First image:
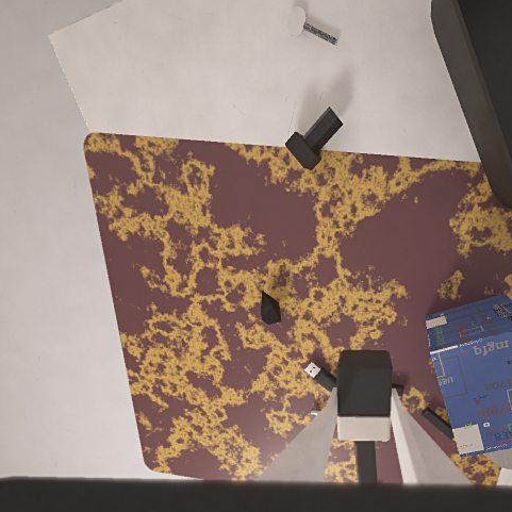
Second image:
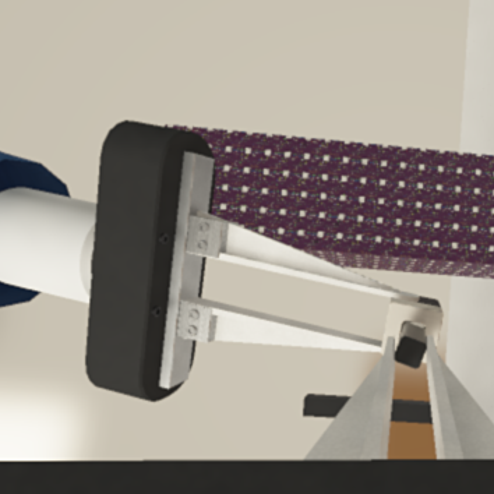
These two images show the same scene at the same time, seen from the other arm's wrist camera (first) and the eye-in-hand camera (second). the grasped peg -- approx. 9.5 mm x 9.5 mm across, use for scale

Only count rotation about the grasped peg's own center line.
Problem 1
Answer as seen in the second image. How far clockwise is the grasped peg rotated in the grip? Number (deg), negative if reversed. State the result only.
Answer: 22
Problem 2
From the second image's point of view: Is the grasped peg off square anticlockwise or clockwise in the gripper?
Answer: Clockwise
